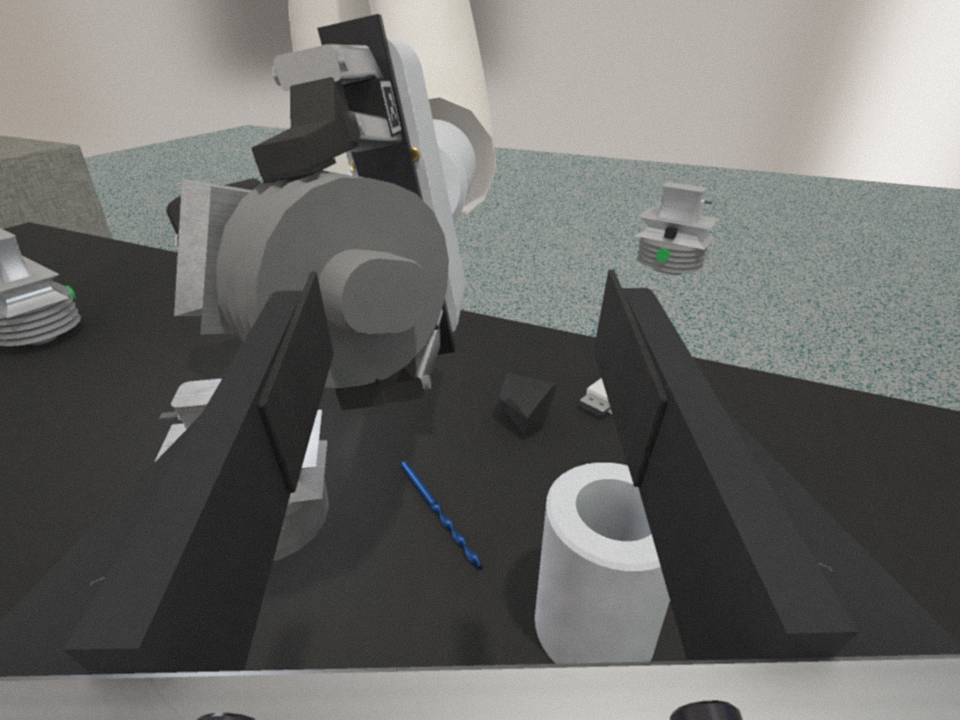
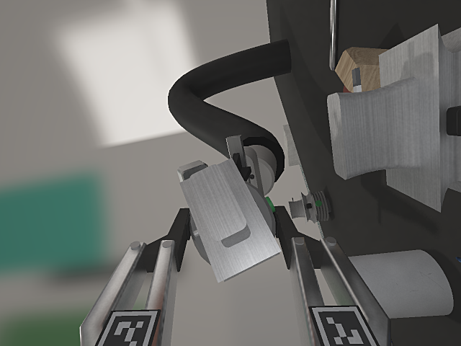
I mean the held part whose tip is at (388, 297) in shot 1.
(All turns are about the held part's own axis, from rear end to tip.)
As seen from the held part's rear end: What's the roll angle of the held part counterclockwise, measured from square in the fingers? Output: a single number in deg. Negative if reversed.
23

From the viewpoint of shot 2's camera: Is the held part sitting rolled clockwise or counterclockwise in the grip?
Counterclockwise

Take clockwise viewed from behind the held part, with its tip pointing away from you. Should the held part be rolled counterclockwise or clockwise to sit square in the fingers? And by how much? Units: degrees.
Clockwise, 23 deg

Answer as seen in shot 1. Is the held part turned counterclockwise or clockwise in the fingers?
Clockwise
